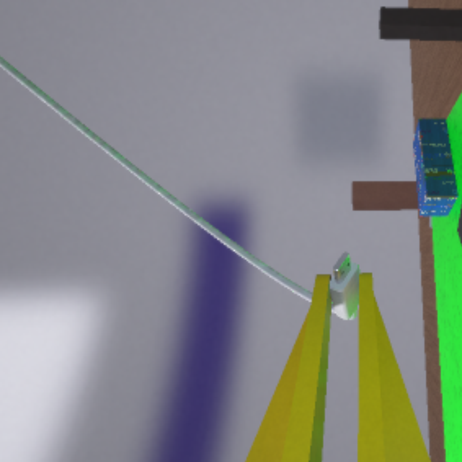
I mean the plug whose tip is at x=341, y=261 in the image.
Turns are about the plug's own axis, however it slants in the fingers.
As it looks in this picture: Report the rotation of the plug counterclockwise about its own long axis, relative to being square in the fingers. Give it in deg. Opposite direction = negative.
-29
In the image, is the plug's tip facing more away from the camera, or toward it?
Toward
